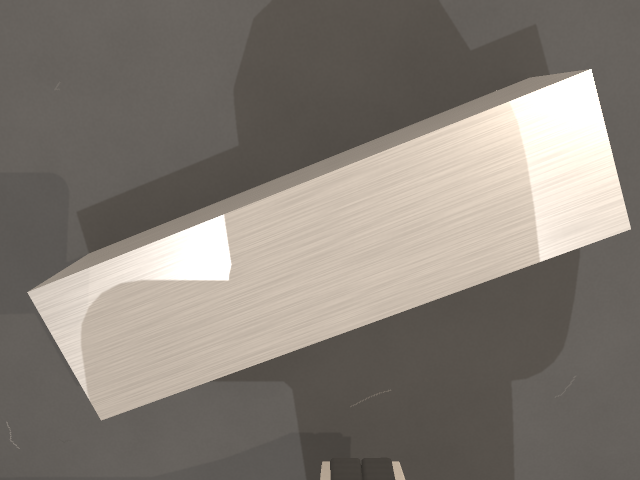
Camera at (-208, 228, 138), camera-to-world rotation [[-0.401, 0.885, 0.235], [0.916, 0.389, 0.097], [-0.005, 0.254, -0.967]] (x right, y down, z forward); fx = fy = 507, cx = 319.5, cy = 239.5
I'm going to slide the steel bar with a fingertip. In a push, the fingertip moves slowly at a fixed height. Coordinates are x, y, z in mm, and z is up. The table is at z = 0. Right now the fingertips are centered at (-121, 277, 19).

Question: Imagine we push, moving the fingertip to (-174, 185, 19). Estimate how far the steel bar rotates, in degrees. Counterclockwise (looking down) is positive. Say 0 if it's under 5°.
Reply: -44
